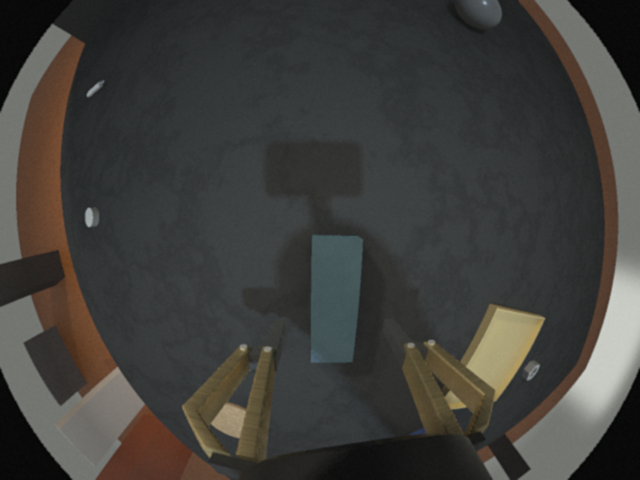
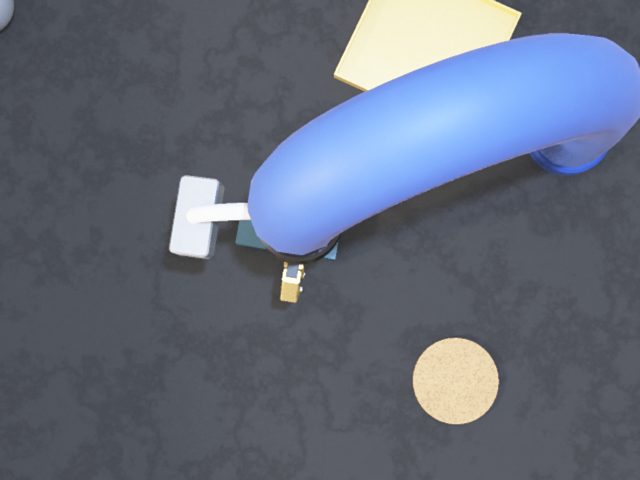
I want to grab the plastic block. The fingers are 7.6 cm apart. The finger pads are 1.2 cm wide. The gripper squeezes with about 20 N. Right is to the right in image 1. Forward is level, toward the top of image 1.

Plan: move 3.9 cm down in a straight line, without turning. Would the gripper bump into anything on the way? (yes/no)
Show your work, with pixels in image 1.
Path of the gripper's tip: (335, 327) to (332, 306)
Height above the table: 2.2 cm to -1.7 cm
After 2.3 cm, a finger hits the table at (385, 307).
Answer: yes
